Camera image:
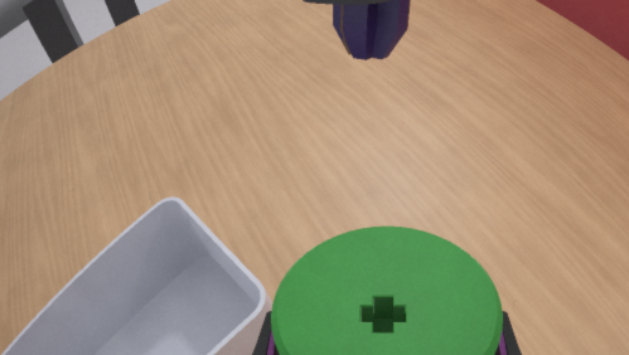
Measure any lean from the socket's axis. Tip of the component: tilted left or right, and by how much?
Left by 4°
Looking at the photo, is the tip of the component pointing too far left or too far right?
It's pointing too far left.
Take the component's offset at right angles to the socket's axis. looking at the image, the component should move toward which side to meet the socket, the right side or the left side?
the right side
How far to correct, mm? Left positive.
-2 mm
